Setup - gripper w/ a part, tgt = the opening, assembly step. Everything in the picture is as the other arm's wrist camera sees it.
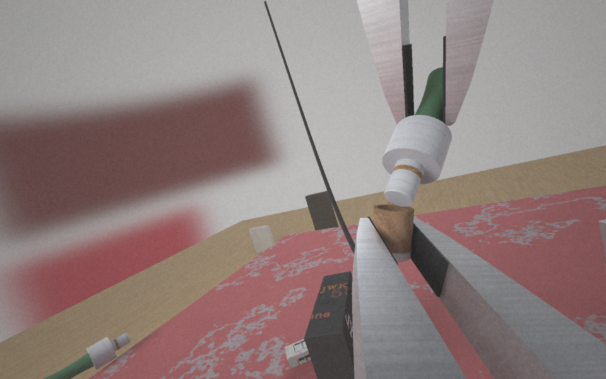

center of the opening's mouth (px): [393, 207]
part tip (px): [397, 198]
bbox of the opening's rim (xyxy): [377, 204, 410, 211]
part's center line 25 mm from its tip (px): [414, 156]
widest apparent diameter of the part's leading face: 29 px
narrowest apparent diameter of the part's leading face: 13 px
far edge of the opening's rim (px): [393, 205]
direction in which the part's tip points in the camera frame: [-0.44, 0.82, -0.37]
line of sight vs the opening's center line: 80°
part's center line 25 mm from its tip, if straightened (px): [401, 143]
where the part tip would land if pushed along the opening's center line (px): [397, 210]
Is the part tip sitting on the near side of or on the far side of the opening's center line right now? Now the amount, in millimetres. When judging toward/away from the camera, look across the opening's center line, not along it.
Hard to tell from this view: somewhere between 11 mm to the near side and 1 mm to the far side. I'd look again from closer, or from another side.
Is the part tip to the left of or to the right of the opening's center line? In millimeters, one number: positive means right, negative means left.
2
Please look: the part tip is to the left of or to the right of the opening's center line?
right
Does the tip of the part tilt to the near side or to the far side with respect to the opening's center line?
near side
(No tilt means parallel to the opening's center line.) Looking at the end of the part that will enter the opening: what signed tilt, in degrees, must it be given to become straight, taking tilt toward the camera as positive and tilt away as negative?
-37°
